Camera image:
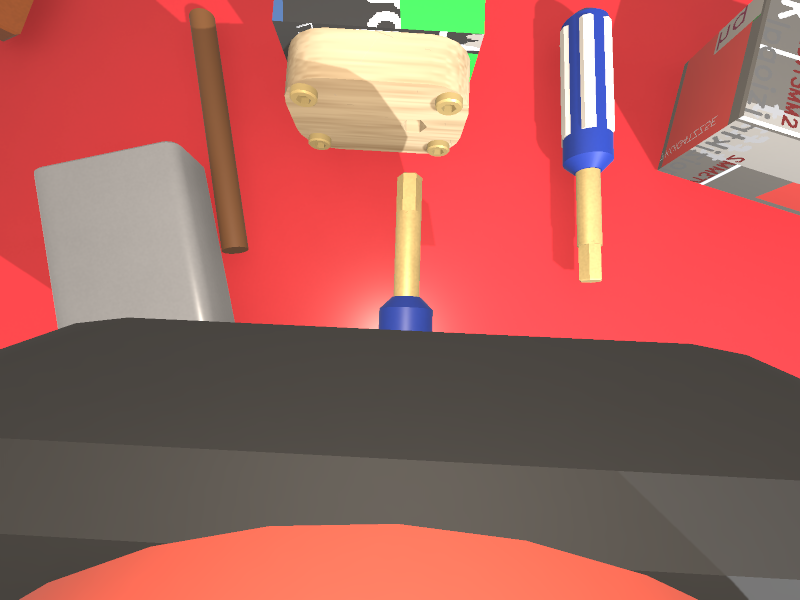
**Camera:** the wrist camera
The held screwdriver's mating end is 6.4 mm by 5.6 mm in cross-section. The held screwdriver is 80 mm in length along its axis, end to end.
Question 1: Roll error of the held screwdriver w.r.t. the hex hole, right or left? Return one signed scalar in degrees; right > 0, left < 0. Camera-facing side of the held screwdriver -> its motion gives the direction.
-2
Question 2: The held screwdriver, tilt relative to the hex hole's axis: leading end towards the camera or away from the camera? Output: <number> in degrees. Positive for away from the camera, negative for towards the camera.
0
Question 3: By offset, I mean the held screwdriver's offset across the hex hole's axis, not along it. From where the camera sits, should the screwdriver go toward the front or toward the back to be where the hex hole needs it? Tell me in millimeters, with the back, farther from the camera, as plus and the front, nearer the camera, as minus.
+0.8 mm
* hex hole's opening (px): (413, 126)
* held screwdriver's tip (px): (409, 176)
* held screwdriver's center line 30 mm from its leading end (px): (406, 291)
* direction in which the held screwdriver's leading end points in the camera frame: [0.03, -0.99, 0.11]
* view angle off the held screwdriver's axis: 66°
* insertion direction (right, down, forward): [0.05, -0.99, 0.10]
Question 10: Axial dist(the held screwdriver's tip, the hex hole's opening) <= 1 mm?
no
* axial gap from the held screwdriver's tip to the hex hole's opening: 14.1 mm
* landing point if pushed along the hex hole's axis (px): (412, 124)
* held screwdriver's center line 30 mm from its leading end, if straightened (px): (404, 291)
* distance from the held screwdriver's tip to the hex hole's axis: 0.9 mm
